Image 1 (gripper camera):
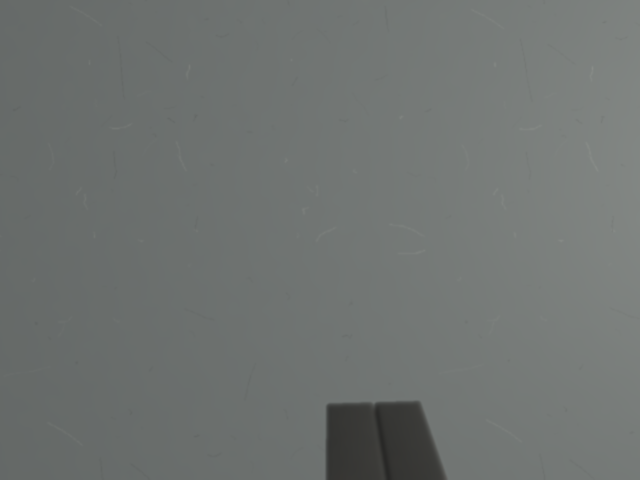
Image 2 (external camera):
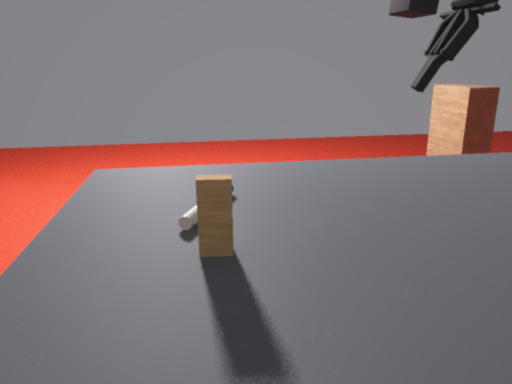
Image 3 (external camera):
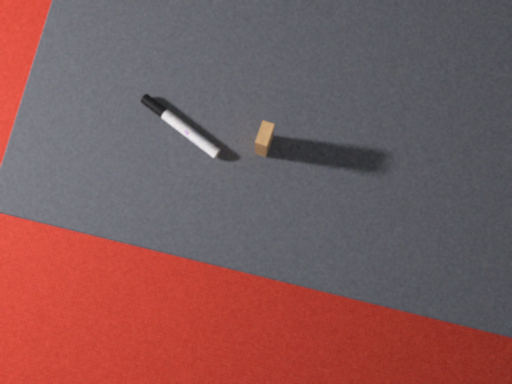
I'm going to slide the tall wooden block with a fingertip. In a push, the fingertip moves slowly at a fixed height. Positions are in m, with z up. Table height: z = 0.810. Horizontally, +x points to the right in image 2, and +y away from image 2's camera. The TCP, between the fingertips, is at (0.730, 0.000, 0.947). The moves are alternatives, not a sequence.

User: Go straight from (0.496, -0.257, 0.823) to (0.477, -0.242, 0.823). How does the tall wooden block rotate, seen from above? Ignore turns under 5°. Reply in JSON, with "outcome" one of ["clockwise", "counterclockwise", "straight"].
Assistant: {"outcome": "counterclockwise"}

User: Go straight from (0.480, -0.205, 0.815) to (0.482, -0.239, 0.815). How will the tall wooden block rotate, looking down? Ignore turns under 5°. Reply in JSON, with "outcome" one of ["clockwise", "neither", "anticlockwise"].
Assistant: {"outcome": "clockwise"}
